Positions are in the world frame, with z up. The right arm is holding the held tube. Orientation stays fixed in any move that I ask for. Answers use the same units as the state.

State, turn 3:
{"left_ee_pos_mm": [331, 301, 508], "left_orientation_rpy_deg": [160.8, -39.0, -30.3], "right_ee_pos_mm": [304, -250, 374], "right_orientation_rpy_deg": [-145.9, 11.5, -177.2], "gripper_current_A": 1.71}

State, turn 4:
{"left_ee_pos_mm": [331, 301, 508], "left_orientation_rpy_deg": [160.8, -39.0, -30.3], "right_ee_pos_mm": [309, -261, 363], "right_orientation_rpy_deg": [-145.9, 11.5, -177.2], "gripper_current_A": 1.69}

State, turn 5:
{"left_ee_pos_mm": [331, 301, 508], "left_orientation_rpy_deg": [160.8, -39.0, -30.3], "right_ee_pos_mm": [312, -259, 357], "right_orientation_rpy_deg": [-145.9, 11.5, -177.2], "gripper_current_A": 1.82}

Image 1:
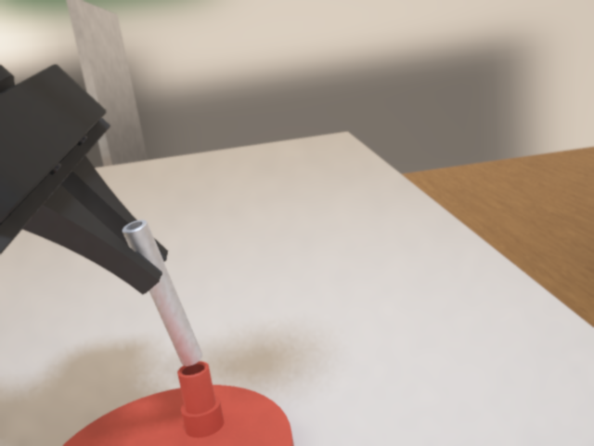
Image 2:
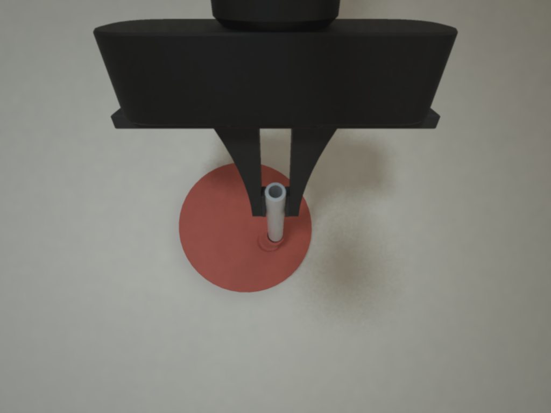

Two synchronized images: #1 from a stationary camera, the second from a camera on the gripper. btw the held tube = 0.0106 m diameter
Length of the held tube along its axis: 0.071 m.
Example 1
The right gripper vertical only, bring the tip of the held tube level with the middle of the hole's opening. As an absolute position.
[312, -259, 351]
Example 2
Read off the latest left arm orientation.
[160.8, -39.0, -30.3]
